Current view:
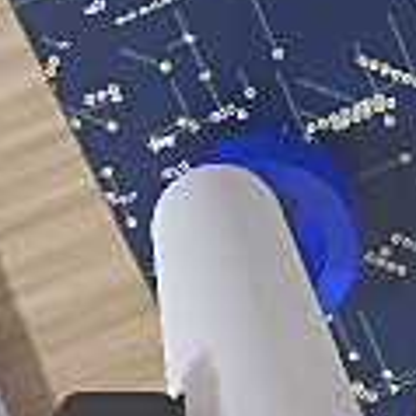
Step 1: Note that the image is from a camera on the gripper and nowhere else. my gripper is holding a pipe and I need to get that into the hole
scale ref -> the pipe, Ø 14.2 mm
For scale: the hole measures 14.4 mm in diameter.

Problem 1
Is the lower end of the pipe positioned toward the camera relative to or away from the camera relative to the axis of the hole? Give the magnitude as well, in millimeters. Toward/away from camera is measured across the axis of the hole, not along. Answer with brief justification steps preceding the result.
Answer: Leading end at (217, 227), hole at (264, 251)
Gap along the axis ≈ 11.4 mm
Pushed straight in, it lands at (222, 199)
Its miss has a component of 46.2 px toward the camera
Scale that way ≈ 8.34 px/mm
Offset = 46.2 / 8.34 = 5.5 mm
Answer: Toward, 5.5 mm

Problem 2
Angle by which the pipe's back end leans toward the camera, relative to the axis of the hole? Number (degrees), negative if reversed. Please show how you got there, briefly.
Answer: If it were straight, the pipe would be seen about 17° from end-on
It's seen about 15° from end-on
Its back end leans 17 - 15 = 2° toward the camera, so its leading end points away from the camera
Answer: +2

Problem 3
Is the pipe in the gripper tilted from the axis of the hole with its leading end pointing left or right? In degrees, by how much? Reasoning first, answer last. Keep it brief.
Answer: Leading end at (217, 227)
50 mm back along its center line: (256, 385)
If it were straight, that would be at (188, 401)
The difference has a component of 65.9 px right
At about 12.4 px/mm, that's 65.9 / 12.4 = 5.3 mm
Its back end leans asin(5.3 / 50) = 6° that way, so its leading end points left
Answer: Left, 6°
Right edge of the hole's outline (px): (326, 258)
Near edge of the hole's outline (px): (272, 191)
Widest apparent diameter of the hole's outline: 124 px
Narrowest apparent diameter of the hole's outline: 118 px
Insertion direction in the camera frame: [0.00, -0.25, 0.97]
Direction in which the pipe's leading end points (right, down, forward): [-0.11, -0.22, 0.97]
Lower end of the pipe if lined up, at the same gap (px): (262, 281)
